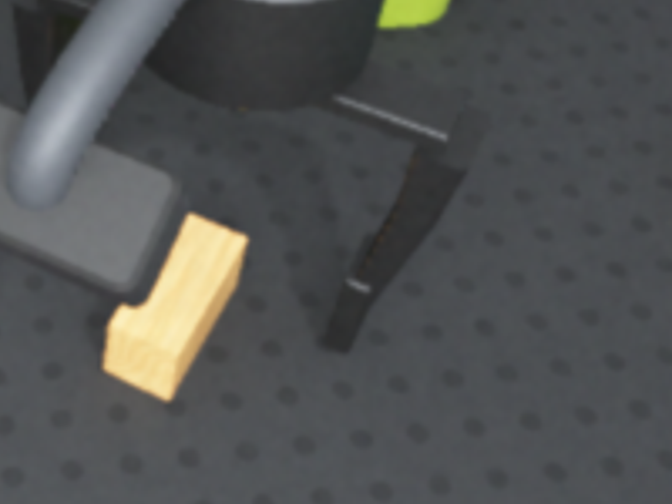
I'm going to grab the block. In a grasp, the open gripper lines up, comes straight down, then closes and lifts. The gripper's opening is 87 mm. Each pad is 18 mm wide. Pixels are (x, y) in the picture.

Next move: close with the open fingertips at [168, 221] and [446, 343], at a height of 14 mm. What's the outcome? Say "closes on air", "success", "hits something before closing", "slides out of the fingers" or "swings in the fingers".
slides out of the fingers
